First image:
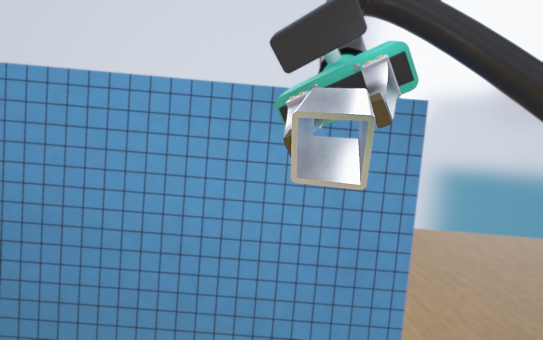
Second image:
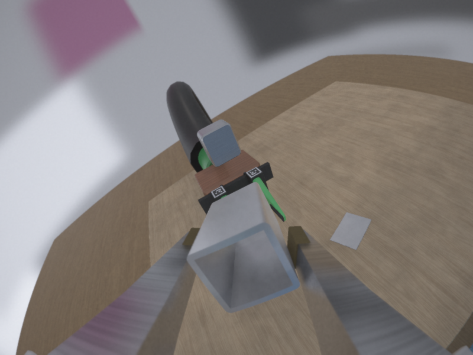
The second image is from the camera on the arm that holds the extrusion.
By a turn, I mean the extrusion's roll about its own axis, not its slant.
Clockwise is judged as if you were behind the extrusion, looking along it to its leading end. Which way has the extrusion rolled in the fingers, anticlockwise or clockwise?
anticlockwise
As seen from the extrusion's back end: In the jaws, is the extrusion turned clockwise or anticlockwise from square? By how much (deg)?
26° anticlockwise
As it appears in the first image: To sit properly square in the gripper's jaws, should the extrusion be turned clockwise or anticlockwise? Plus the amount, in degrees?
26° anticlockwise
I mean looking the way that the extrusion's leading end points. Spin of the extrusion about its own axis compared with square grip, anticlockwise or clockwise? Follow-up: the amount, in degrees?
26° anticlockwise
